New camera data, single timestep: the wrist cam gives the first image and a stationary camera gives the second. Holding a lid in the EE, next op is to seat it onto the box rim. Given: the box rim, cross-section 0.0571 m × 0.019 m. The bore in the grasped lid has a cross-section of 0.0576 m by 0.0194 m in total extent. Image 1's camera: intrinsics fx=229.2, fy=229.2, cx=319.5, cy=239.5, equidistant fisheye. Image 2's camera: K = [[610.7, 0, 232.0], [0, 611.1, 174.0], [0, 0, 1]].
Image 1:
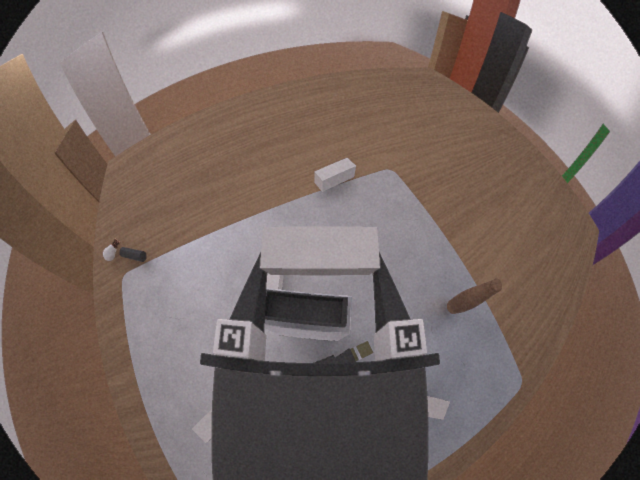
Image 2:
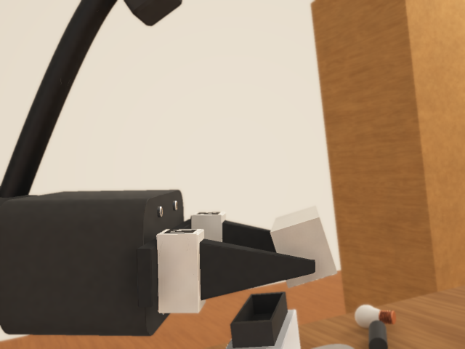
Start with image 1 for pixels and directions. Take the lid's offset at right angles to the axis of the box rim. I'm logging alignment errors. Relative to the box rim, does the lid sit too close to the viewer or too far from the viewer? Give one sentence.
It sits too far from the viewer.
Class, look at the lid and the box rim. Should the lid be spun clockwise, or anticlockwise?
clockwise
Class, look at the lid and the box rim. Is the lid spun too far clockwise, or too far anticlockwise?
anticlockwise
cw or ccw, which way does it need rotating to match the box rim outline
cw
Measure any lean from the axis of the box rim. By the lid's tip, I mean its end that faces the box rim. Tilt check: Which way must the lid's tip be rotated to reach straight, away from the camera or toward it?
The tip must be rotated 11.2° toward the camera.
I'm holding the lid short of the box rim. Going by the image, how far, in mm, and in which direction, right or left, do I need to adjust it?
13.7 mm, left
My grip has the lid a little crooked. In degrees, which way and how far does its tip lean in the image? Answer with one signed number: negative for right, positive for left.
-1.6°
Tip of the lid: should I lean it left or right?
Left.
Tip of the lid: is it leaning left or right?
Right.
